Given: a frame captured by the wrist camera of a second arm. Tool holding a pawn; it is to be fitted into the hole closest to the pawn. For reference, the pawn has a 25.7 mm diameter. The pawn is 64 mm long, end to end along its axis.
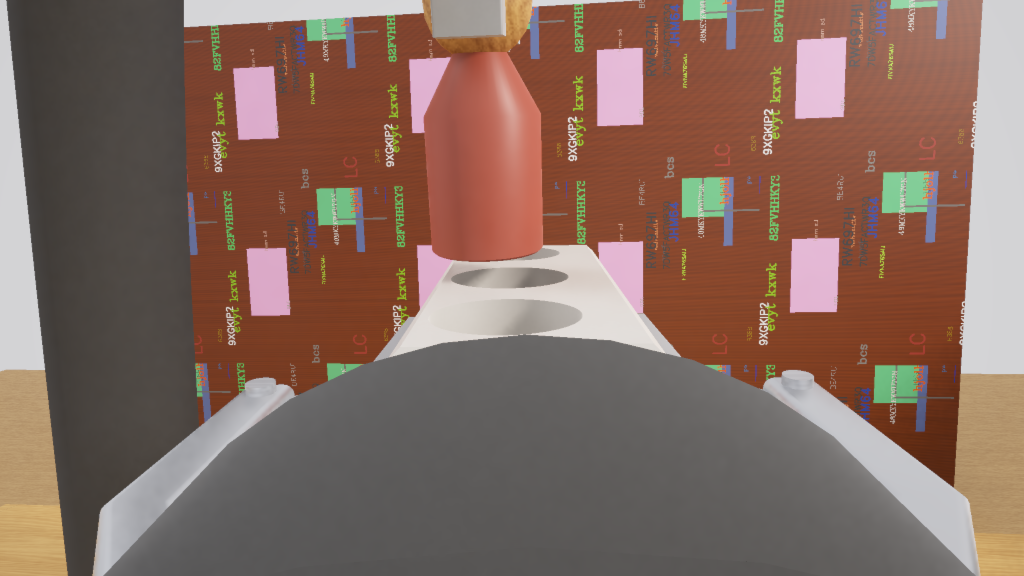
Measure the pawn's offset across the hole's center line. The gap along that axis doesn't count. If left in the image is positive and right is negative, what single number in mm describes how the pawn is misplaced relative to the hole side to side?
+4.9 mm
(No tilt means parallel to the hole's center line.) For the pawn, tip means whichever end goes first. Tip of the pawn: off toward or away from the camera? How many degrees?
Away, 5°
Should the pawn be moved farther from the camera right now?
No
